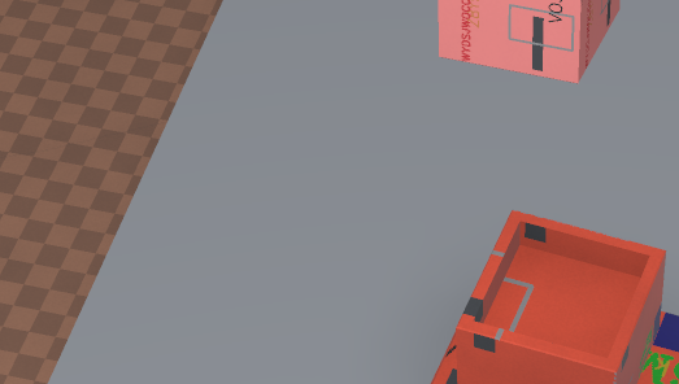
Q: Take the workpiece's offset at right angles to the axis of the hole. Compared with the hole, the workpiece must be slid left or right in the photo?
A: Right

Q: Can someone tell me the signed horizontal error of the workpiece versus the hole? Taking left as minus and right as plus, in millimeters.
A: -10.0 mm

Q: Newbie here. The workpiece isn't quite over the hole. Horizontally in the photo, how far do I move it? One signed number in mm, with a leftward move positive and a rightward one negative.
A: -10.0 mm

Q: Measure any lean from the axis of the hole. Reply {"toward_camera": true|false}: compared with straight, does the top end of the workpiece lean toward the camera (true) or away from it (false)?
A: {"toward_camera": false}

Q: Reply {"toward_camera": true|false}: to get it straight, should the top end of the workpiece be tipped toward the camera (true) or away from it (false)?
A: {"toward_camera": true}

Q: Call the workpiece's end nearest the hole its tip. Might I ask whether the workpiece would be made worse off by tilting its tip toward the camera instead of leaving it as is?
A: Yes

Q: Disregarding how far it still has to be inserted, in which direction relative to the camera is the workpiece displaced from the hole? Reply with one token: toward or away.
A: away
